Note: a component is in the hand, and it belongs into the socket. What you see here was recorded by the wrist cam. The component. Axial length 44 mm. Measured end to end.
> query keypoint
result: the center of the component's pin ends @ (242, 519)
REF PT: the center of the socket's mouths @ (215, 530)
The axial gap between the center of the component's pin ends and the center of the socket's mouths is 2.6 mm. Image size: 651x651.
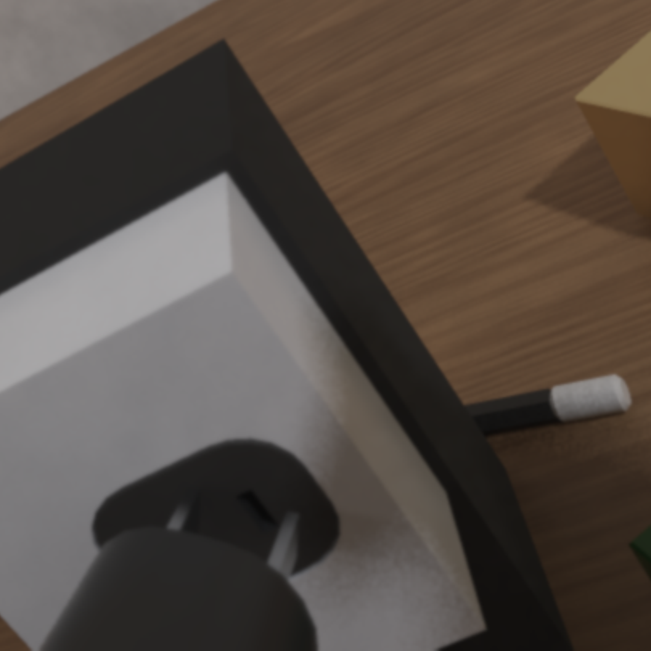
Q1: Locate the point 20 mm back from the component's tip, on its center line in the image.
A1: (193, 633)

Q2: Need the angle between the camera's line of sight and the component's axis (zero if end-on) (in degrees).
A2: 40°

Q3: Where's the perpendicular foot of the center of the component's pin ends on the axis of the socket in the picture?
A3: (215, 546)

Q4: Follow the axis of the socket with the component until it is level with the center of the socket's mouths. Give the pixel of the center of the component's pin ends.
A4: (242, 504)

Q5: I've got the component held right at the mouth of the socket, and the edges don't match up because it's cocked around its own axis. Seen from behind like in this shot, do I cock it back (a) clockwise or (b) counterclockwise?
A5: b

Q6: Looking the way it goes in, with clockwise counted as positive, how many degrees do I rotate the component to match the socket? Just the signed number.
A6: -33

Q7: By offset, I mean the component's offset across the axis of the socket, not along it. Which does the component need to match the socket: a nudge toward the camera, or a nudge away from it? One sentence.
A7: It needs a nudge away from the camera.

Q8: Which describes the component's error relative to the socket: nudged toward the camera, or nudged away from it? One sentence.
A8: It's nudged toward the camera.

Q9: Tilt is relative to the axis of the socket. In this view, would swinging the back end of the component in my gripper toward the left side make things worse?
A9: Yes

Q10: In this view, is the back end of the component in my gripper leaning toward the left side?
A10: Yes

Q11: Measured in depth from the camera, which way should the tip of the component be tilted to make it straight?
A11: Toward the camera

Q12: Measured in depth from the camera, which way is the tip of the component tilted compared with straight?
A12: Away from the camera

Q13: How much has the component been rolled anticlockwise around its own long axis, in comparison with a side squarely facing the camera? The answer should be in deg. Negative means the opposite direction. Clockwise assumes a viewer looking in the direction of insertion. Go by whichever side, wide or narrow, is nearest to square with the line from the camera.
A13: 17
